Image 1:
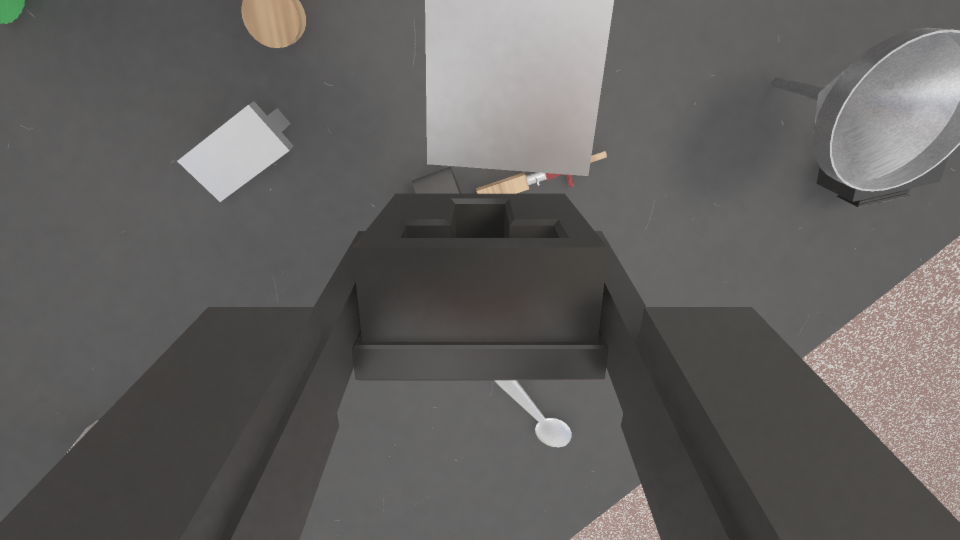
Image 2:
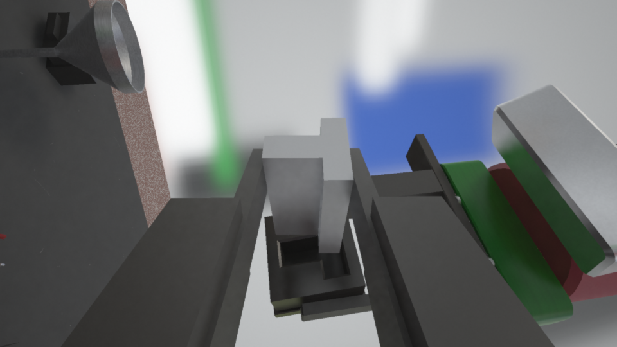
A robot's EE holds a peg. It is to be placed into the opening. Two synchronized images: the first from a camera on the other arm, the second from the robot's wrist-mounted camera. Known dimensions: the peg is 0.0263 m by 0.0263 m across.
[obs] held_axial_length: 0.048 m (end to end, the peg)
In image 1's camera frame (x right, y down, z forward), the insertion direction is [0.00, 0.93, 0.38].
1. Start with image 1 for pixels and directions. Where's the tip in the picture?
[512, 153]
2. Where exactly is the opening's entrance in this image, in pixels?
[480, 215]
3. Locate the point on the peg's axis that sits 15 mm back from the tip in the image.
[518, 65]
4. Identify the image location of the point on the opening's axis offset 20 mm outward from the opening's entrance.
[480, 107]
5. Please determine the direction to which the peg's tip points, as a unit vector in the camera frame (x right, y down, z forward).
[-0.04, 0.89, 0.45]
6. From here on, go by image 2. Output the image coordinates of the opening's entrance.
[310, 248]
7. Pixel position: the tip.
[306, 224]
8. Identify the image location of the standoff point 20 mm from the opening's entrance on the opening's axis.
[307, 228]
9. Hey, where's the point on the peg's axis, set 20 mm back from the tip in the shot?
[306, 198]
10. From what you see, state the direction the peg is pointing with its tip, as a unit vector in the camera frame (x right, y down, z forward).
[0.00, 0.62, 0.78]
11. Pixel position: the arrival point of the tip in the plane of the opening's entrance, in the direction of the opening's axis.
[308, 235]
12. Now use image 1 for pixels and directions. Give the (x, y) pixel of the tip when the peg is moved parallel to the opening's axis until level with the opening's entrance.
[511, 215]
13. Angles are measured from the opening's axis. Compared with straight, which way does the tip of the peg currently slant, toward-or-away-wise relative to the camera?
Away from the camera
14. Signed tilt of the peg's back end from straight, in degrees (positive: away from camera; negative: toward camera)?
-4.6°
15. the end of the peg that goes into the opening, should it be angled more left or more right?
right
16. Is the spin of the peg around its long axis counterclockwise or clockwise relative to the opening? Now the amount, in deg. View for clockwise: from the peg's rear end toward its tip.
clockwise, 8.0 degrees
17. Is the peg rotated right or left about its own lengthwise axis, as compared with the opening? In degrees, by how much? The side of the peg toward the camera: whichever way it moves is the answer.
left, 8.0 degrees
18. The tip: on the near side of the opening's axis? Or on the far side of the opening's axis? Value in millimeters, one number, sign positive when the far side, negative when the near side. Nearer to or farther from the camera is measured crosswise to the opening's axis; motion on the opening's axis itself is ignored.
0
